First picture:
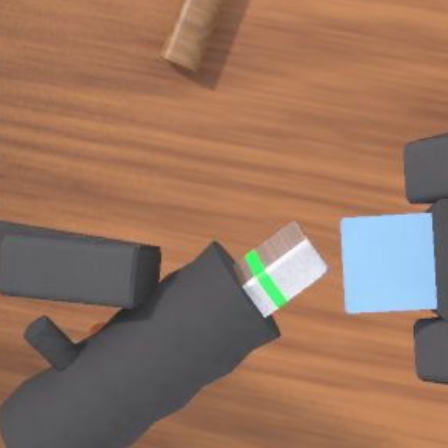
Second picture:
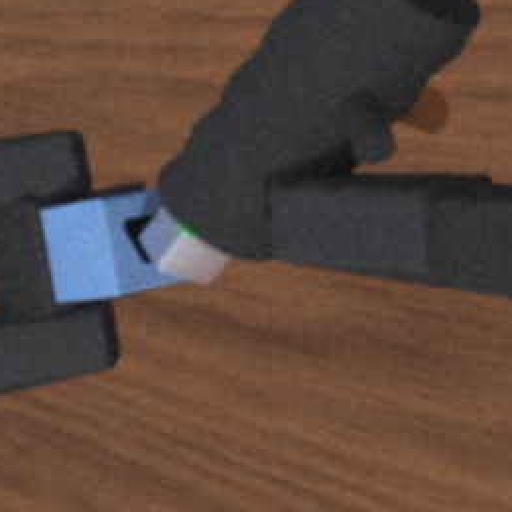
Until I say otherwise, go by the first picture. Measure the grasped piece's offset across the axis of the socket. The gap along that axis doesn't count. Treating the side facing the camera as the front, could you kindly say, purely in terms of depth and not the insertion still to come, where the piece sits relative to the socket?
In front of it
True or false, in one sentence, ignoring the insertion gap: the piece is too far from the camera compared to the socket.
False, it is not too far from the camera.
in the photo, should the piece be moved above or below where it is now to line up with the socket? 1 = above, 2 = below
2
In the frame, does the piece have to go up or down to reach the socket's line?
It has to go down in the frame.
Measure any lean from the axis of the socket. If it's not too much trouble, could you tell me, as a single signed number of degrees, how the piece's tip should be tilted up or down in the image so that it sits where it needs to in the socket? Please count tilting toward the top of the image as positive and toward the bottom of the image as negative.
-33°
